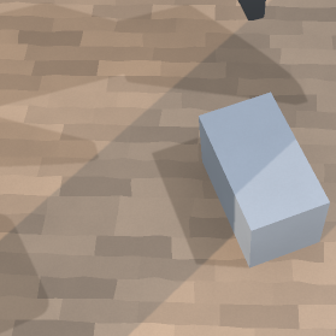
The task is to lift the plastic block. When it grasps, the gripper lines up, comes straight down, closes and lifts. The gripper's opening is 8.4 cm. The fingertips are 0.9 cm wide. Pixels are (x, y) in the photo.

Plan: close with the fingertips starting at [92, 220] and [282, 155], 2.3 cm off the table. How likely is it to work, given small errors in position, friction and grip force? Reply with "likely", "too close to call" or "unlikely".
unlikely
